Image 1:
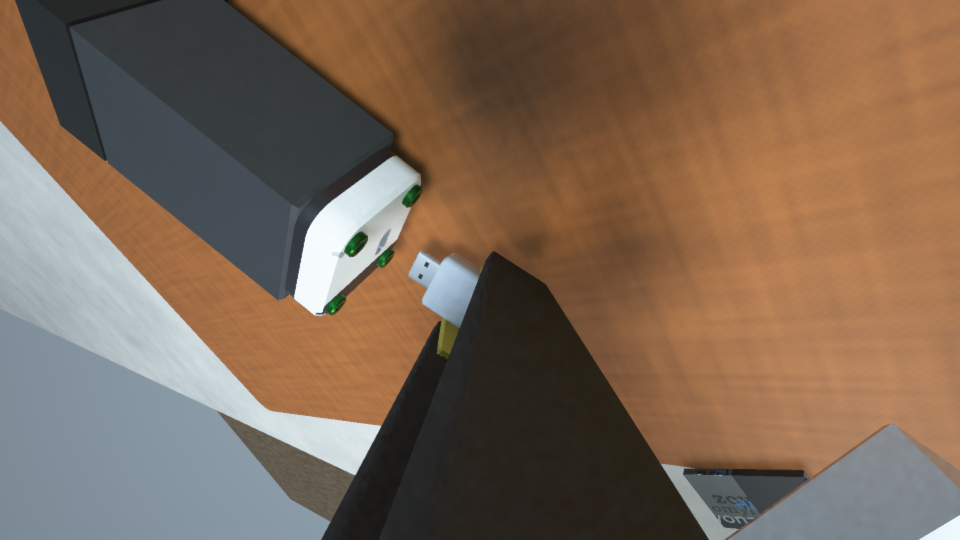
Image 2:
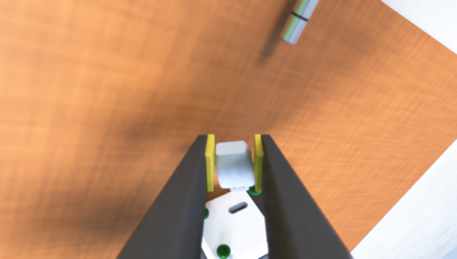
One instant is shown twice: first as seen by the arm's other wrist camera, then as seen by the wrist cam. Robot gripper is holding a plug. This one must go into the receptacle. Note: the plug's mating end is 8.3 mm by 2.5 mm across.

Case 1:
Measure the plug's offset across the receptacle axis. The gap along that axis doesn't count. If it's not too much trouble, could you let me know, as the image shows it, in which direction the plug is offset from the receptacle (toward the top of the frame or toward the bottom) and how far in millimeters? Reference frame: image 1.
Toward the top of the frame, 1.0 mm

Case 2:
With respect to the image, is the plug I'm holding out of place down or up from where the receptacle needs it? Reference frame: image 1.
up

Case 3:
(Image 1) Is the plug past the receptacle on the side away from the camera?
Yes

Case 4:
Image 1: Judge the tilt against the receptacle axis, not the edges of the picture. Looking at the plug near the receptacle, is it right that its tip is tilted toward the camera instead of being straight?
No

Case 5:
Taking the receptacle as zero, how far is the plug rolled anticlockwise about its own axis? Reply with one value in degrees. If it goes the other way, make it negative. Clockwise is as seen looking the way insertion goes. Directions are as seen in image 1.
-28.7
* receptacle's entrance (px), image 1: (382, 242)
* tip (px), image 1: (414, 262)
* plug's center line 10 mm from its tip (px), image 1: (447, 283)
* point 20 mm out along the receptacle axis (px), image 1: (445, 292)
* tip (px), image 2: (239, 188)
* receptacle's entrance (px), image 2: (238, 207)
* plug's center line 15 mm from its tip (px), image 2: (235, 168)
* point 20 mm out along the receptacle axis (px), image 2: (238, 179)
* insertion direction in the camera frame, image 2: [0.02, 0.72, 0.69]
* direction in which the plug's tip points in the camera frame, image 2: [0.15, 0.66, 0.73]
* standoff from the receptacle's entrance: 8.8 mm
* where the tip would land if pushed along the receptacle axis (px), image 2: (239, 200)
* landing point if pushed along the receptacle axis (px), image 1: (387, 240)
